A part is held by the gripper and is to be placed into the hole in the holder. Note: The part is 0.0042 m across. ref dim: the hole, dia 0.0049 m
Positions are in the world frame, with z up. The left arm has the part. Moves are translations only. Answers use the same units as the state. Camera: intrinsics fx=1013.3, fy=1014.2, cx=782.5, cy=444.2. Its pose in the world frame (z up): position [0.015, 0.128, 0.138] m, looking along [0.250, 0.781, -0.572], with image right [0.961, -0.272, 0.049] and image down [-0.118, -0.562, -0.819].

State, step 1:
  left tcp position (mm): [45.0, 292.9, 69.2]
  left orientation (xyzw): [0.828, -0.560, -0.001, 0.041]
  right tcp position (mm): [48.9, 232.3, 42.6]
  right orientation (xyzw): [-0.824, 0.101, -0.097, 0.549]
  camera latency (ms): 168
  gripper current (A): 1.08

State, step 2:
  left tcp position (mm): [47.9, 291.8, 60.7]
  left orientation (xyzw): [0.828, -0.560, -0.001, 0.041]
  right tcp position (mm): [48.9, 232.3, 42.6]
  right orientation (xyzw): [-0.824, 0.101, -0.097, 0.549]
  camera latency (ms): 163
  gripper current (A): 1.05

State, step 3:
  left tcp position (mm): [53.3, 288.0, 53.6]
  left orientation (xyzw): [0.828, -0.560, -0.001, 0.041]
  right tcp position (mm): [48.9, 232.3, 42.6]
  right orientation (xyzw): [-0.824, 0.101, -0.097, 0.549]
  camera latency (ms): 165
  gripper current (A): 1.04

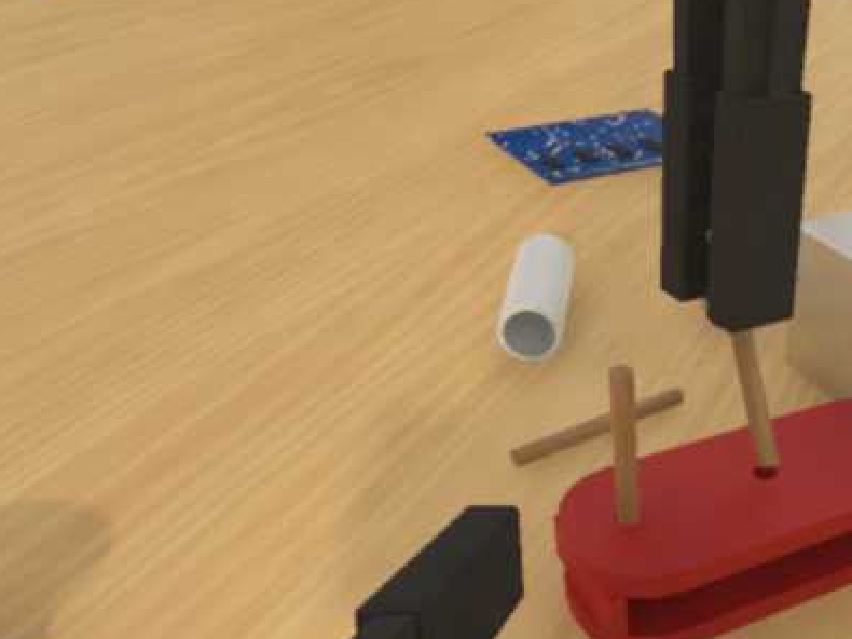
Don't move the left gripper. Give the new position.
[53.3, 288.0, 53.6]
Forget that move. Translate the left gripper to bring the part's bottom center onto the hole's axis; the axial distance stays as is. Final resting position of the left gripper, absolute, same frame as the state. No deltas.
[53.4, 290.5, 53.6]
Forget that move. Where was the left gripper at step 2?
[47.9, 291.8, 60.7]
